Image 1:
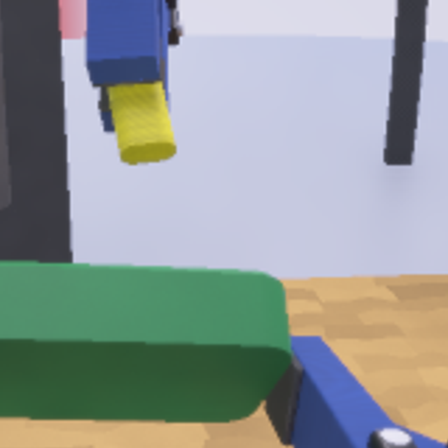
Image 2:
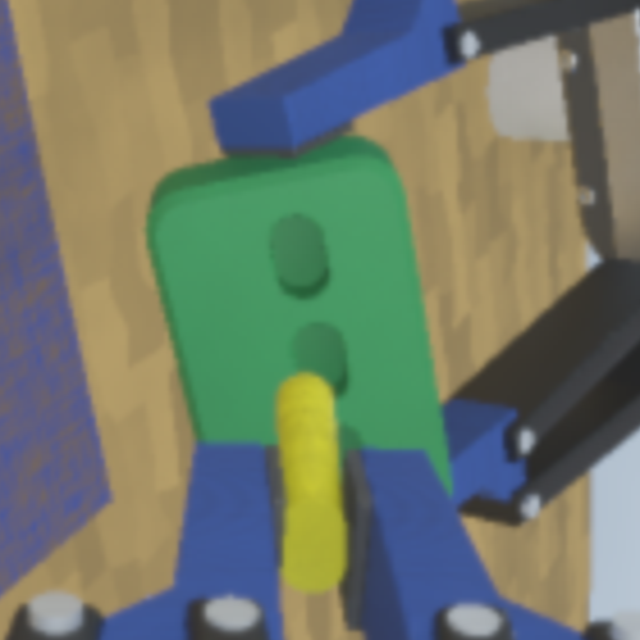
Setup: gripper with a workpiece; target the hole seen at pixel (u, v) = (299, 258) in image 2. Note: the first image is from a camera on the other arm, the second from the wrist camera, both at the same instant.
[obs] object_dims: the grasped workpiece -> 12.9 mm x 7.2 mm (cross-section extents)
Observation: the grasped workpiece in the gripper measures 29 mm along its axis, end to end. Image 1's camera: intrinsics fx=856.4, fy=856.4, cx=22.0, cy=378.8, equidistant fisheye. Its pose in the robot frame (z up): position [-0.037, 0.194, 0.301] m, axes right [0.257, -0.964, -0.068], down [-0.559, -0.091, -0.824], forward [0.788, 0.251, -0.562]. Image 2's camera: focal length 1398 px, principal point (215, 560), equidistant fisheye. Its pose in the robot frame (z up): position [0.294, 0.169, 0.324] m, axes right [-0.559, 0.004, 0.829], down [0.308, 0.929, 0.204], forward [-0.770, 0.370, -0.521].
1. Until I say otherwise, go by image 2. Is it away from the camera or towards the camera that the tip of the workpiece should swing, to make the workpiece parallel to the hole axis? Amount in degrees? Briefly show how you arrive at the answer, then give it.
If it were straight, the workpiece would be seen about 25° from end-on
It's seen about 30° from end-on
Its tail end leans 30 - 25 = 5° away from the camera, so its tip points towards the camera
Answer: Away, 5°
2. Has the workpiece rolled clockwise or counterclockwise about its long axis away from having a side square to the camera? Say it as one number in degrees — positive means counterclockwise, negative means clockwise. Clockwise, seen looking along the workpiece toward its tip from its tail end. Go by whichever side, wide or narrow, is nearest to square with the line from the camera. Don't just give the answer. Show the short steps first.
Across its tip, its midline runs from (277, 418) to (332, 417)
Square to the camera, that would run from (277, 419) to (332, 416)
So it's rolled about 2° clockwise
Answer: -2
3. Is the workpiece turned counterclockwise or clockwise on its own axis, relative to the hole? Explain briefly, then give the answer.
Across its tip, its midline runs from (277, 418) to (332, 417)
Matched to the hole, that would run from (277, 422) to (332, 413)
So it's rolled about 9° clockwise
Answer: Clockwise
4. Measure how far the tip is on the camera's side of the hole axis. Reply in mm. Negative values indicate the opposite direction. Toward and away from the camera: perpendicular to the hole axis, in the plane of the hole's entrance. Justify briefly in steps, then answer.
Image 2: tip at (305, 418), hole at (299, 258)
Image 1: tip at (148, 153), hole at (200, 308)
Let g be the gap along the axis, d the offset away from image 2's camera, and s the offset to the right in image 2
s ≈ -2.5 mm
In image 2 it looks 20.5 mm out along the axis: 0.32 g + 0.95 d + 0.02 s = 20.5
In image 1 it looks 35.4 mm out along the axis: 0.89 g + 0.08 d + 0.44 s = 35.4
Solving: g = 40.3 mm, d = 8.1 mm
Answer: -8.1
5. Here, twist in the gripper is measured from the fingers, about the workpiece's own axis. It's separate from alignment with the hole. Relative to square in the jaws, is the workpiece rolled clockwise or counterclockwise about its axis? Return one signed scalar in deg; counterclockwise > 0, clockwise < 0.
5
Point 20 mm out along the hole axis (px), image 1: (193, 223)
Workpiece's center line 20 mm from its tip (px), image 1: (135, 88)
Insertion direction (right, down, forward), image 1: [-0.02, 0.93, -0.38]
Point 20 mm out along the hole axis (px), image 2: (307, 302)
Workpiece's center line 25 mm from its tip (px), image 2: (311, 528)
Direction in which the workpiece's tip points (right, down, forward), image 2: [0.02, -0.59, 0.81]
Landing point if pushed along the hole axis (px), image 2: (290, 310)
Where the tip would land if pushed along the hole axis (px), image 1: (157, 313)
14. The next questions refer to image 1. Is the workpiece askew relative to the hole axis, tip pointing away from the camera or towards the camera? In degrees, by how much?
Towards, 1°
